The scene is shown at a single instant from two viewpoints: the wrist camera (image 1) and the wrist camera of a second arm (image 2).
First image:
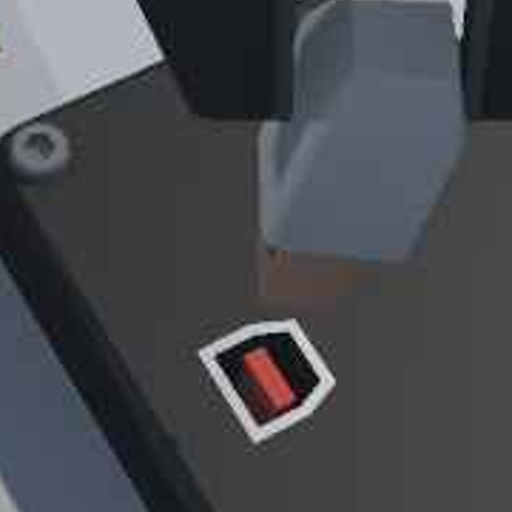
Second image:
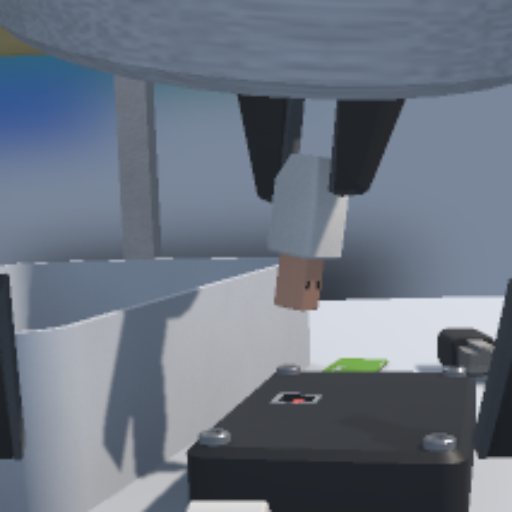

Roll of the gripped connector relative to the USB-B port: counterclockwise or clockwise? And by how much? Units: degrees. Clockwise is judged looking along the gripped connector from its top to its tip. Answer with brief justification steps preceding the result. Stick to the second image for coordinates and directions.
Across its tip, its midline runs from (285, 304) to (309, 310)
Matched to the USB-B port, that would run from (281, 305) to (313, 310)
So it's rolled about 30° clockwise
=> clockwise, 30°
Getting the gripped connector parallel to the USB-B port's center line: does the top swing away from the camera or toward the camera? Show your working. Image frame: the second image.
If it were straight, the gripped connector would be seen about 84° from end-on
It's seen about 82° from end-on
Its top leans 84 - 82 = 2° toward the camera, so its tip points away from the camera
=> away
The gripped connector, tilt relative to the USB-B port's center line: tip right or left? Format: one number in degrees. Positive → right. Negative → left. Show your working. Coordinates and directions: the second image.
Tip at (297, 307)
30 mm back along its center line: (313, 175)
If it were straight, that would be at (292, 174)
The difference has a component of 20.7 px right
At about 4.5 px/mm, that's 20.7 / 4.5 = 4.6 mm
Its top leans asin(4.6 / 30) = 9° that way, so its tip points left
=> -9
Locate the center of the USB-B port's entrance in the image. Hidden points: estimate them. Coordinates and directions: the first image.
(270, 373)
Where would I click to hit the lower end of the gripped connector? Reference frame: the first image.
(297, 270)
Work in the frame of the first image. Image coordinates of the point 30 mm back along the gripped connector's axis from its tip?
(389, 66)
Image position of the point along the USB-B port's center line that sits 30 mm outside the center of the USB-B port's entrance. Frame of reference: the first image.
(302, 223)
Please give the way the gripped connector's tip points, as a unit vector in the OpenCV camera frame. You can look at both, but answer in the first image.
[-0.20, 0.61, 0.77]
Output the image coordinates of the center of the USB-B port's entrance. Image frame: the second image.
(297, 398)
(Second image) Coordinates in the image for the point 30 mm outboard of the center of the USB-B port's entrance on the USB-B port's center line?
(293, 267)
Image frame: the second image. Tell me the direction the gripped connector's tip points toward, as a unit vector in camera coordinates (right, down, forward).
[-0.10, 0.96, 0.27]
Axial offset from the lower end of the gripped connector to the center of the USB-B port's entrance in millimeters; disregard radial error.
20.9 mm
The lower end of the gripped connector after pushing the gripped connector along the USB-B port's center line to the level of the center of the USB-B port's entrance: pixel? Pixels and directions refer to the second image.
(299, 398)
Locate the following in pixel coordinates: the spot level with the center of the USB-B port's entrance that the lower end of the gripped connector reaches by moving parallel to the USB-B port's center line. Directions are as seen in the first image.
(275, 370)
